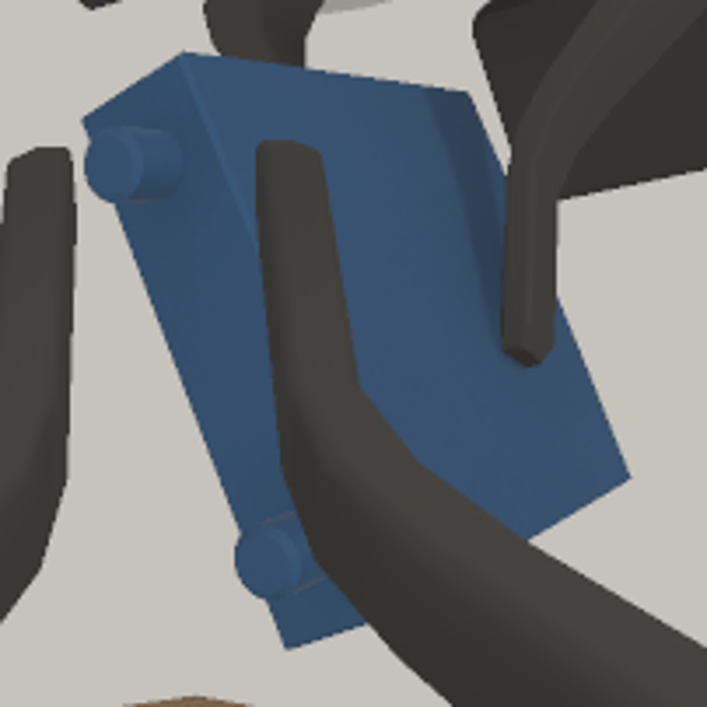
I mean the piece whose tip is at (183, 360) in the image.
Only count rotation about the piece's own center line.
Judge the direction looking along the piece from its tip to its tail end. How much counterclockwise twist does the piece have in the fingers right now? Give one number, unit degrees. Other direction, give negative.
16
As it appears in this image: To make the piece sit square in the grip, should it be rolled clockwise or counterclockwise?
Clockwise
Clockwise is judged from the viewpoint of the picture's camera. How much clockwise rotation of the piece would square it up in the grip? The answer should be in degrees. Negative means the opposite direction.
16
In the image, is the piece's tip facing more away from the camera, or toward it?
Toward
